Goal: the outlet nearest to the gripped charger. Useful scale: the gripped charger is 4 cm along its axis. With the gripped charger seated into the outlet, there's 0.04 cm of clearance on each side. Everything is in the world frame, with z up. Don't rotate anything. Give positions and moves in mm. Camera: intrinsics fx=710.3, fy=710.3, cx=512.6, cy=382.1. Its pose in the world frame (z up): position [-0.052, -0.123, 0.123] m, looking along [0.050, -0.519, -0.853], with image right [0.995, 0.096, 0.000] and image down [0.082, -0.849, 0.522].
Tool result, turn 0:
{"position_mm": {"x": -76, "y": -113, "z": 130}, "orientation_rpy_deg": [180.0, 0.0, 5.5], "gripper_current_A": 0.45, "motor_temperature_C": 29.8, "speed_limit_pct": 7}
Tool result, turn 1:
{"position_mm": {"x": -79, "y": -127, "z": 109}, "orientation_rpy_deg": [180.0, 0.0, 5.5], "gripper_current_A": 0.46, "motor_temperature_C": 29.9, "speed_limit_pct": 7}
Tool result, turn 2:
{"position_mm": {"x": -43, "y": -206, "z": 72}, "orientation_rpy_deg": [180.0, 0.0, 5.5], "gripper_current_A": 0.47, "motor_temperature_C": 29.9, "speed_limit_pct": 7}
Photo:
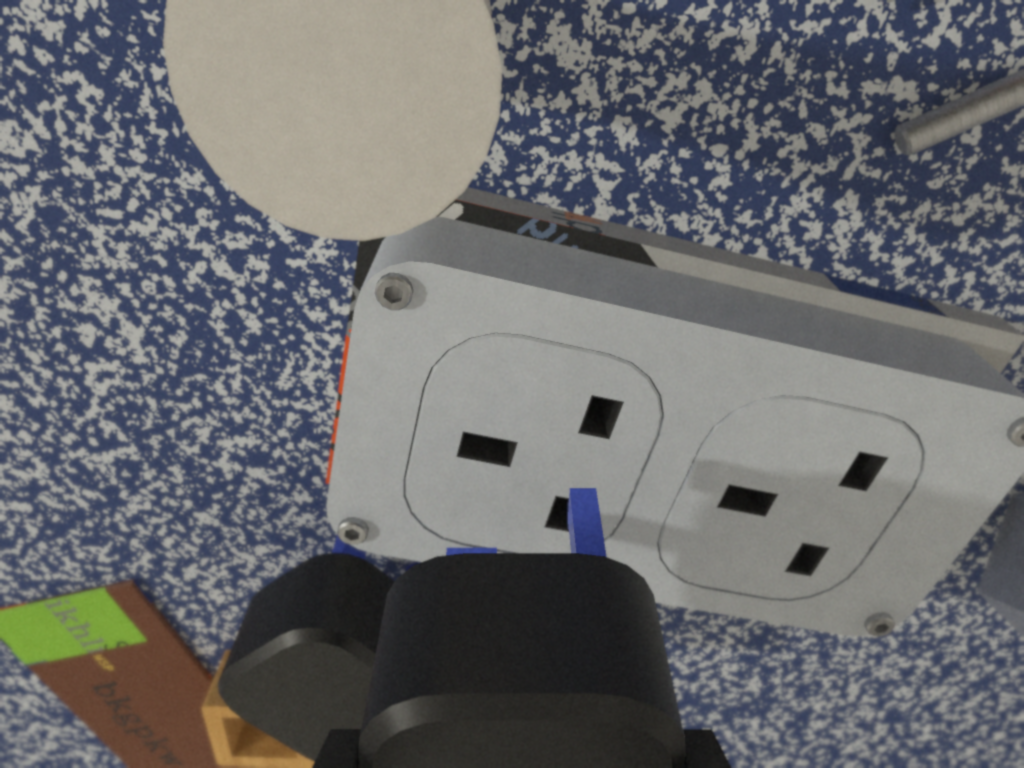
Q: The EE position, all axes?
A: {"x": -43, "y": -206, "z": 72}
